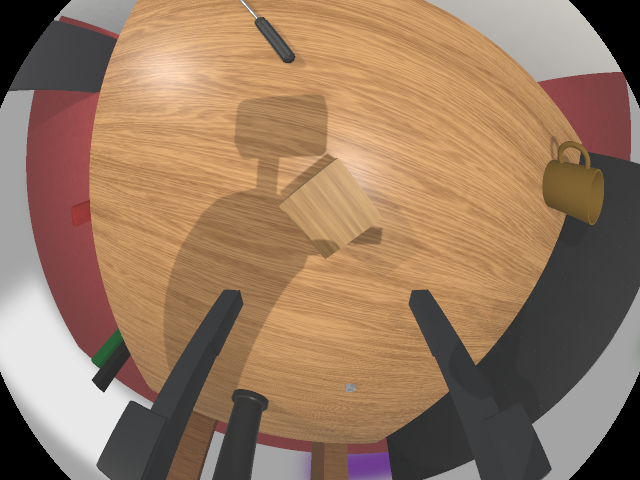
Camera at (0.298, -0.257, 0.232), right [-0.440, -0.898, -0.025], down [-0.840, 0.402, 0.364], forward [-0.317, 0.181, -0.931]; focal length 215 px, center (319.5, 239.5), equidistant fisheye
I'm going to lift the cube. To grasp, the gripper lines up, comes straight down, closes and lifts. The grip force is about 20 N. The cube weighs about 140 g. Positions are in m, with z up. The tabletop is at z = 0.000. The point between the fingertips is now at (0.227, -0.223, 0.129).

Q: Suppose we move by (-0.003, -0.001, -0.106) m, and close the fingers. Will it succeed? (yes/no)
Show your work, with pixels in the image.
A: Open fingertips: (278, 239) and (377, 239)
Their height above the table: 0.023 m
Way in: clear.
The fingers overlap it by 0.038 m from their tips.
They meet a corner or a slope.
That's too steep for friction to hold.
Answer: no

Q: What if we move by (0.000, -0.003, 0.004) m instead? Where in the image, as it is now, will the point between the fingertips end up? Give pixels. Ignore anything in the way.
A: (330, 303)

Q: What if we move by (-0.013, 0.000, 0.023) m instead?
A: (336, 342)
